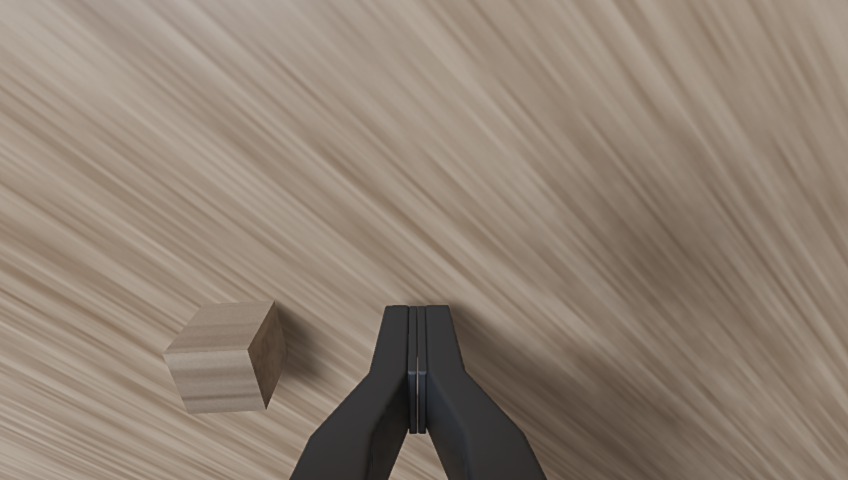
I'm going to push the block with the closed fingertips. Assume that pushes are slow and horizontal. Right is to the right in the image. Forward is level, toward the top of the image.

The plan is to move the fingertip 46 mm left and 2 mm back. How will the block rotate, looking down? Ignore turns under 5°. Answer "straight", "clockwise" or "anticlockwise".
straight

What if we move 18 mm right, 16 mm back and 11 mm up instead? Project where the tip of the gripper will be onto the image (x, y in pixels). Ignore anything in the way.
(480, 401)

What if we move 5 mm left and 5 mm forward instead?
(400, 319)

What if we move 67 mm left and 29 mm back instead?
(211, 406)

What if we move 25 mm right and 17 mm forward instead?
(506, 285)
